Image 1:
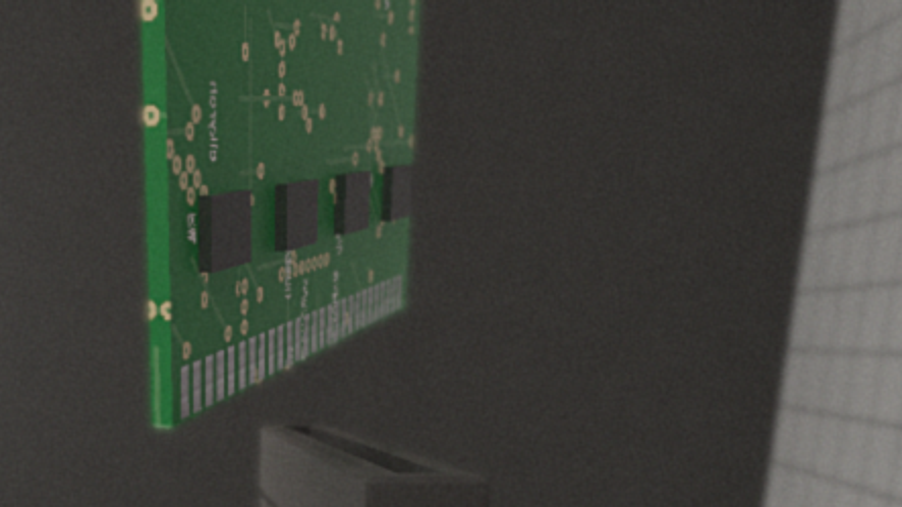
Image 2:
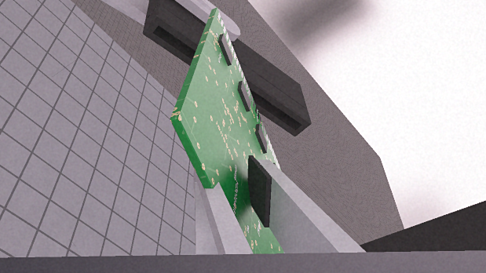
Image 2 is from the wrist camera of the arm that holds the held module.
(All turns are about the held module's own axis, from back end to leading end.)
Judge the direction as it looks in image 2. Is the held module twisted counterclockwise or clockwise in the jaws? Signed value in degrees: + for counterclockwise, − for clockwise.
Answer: 25
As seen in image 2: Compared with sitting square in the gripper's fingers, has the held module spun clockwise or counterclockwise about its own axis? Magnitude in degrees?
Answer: Counterclockwise, 25°
